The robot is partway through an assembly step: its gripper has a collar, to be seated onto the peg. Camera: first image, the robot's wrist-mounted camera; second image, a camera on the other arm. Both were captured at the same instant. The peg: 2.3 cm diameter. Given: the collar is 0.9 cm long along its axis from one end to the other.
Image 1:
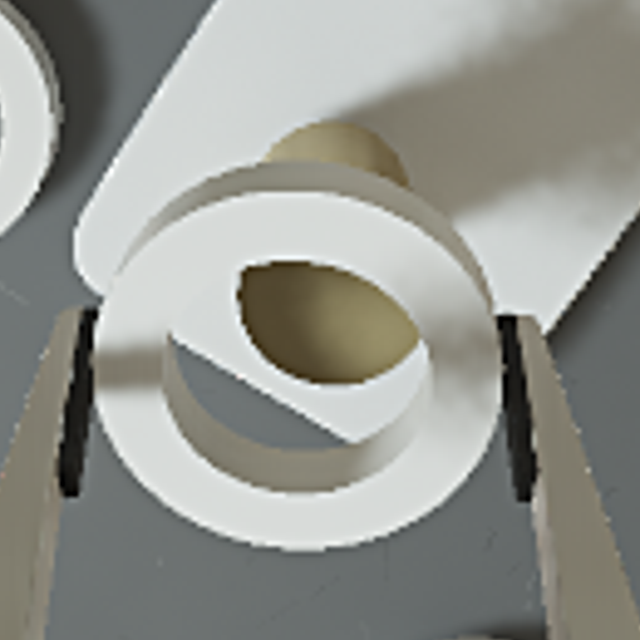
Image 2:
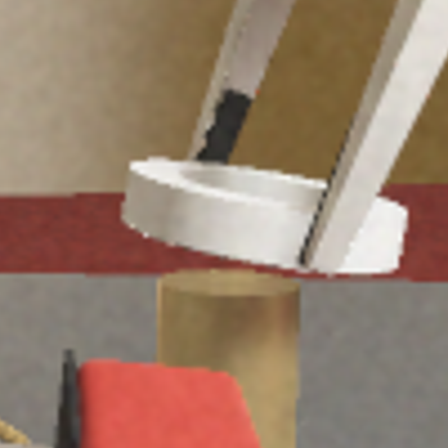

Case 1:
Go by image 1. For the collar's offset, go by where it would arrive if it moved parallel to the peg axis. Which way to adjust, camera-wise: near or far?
Near.
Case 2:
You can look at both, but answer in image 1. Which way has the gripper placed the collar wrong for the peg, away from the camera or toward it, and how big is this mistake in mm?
Away from the camera, 2.9 mm.
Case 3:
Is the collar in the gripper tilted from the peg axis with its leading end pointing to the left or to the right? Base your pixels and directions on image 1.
right
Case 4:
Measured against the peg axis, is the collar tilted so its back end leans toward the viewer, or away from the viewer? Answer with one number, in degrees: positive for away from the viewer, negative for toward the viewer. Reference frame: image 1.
7
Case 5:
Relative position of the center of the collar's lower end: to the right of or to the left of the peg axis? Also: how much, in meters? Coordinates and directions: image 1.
0.0042 m left
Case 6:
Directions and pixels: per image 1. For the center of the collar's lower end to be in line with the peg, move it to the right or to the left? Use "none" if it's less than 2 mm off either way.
right
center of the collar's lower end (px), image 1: [300, 343]
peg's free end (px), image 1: [336, 295]
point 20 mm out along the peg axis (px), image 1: [339, 362]
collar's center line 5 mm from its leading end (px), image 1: [298, 365]
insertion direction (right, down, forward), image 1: [-0.09, -0.41, 0.91]
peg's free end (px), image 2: [228, 282]
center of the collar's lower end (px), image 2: [258, 241]
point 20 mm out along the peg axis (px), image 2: [232, 160]
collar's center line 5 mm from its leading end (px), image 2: [263, 210]
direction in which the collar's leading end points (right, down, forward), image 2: [-0.15, 0.98, 0.12]
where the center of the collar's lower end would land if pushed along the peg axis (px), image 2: [256, 286]
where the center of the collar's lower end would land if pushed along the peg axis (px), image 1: [300, 319]
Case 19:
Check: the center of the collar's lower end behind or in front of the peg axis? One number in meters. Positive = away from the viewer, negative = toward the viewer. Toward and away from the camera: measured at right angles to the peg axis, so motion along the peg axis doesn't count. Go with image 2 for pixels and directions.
-0.0024
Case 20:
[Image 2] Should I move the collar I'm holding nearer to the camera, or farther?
I should move it farther.
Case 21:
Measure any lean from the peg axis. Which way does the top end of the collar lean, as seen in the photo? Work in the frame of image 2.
Right
